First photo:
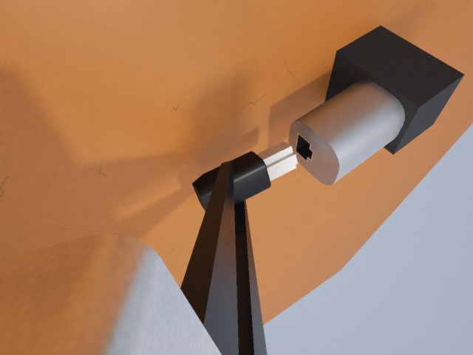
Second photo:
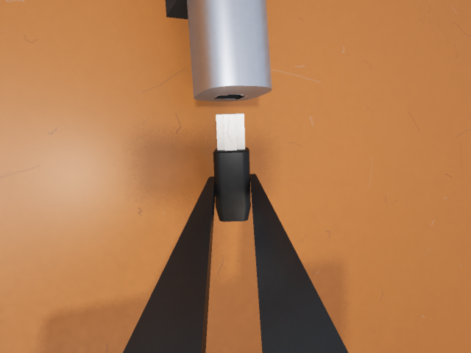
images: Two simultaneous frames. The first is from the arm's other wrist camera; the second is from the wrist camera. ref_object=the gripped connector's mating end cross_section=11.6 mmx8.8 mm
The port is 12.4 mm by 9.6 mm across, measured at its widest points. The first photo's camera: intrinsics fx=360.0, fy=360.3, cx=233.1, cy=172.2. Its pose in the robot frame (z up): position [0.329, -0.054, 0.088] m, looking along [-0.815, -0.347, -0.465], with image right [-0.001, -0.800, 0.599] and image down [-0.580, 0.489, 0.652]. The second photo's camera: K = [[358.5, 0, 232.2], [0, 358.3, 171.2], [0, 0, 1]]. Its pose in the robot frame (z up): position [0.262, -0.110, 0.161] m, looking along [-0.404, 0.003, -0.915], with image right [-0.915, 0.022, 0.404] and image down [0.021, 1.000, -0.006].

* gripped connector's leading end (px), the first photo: (290, 154)
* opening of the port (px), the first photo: (302, 147)
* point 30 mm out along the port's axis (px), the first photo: (250, 182)
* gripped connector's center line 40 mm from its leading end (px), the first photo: (210, 193)
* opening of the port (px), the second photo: (229, 97)
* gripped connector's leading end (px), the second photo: (230, 113)
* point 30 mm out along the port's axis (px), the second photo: (234, 169)
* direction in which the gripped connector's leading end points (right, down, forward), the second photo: [-0.03, -0.98, -0.18]
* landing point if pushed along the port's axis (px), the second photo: (229, 97)
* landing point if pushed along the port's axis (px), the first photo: (301, 146)
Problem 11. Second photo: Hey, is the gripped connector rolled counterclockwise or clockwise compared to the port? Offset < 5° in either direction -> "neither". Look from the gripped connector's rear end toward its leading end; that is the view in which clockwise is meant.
counterclockwise
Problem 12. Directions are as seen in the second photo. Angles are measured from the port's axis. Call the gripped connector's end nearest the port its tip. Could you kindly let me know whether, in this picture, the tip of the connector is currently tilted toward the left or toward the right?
The tip is tilted toward the right.
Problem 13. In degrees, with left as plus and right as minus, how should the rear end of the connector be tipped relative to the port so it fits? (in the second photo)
-2°
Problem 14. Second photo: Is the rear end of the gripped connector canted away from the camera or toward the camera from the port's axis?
away
